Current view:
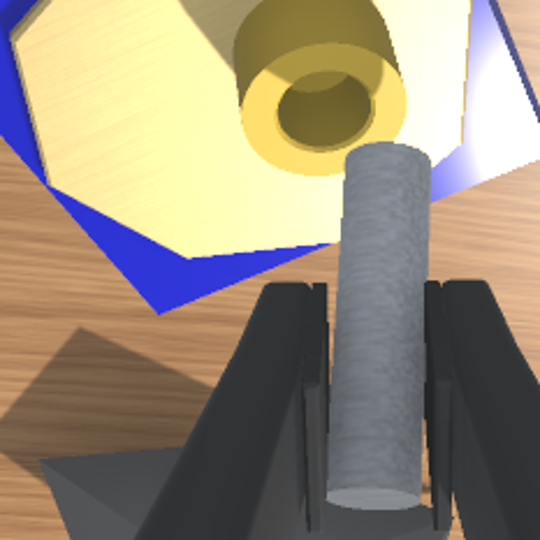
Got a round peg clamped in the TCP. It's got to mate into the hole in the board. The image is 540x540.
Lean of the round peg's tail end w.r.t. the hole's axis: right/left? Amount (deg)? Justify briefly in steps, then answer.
Leading end at (388, 163)
50 mm back along its center line: (372, 487)
If it were straight, that would be at (454, 425)
The difference has a component of 94.8 px left
At about 7.66 px/mm, that's 94.8 / 7.66 = 12.4 mm
Its tail end leans asin(12.4 / 50) = 14° that way, so its leading end points right
So: left, 14 deg
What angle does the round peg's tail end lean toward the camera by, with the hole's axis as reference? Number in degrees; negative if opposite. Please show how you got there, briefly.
If it were straight, the round peg would be seen about 42° from end-on
It's seen about 62° from end-on
Its tail end leans 62 - 42 = 20° away from the camera, so its leading end points toward the camera
So: -20
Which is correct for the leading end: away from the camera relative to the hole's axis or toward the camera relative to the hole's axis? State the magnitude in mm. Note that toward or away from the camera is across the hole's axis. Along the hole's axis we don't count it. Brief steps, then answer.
Leading end at (388, 163), hole at (325, 112)
Gap along the axis ≈ 10.8 mm
Pushed straight in, it lands at (376, 118)
Its miss has a component of 17.0 px away from the camera
Scale that way ≈ 4.99 px/mm
Offset = 17.0 / 4.99 = 3.4 mm
So: away, 3.4 mm
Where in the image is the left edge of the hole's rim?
(278, 123)
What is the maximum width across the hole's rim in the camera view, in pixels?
94 px
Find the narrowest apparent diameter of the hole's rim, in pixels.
74 px
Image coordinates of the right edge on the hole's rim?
(371, 102)
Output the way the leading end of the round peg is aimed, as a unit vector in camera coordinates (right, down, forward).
[0.04, -0.93, 0.37]
